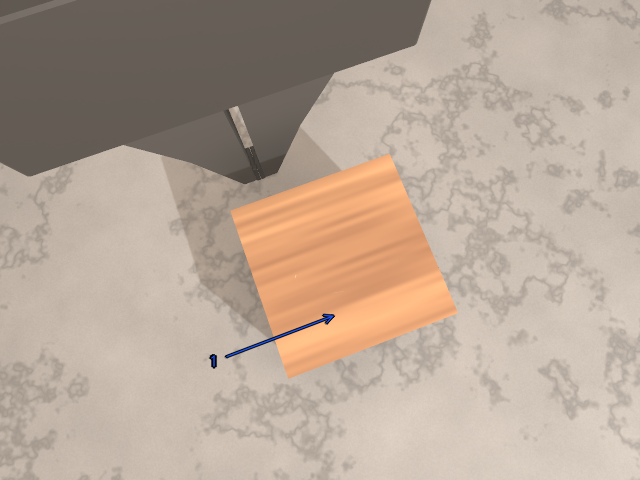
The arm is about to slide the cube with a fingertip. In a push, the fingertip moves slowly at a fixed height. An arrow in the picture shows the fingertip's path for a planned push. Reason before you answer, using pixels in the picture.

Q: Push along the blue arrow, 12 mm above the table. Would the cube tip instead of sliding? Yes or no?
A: Center of mass: (338, 271)
Path: (226, 356) to (332, 316)
The push is 12 mm up, and the edge of the base is 33 mm past the center of mass.
Tipping takes table friction over about 2.8, and most tables have less.
Answer: No
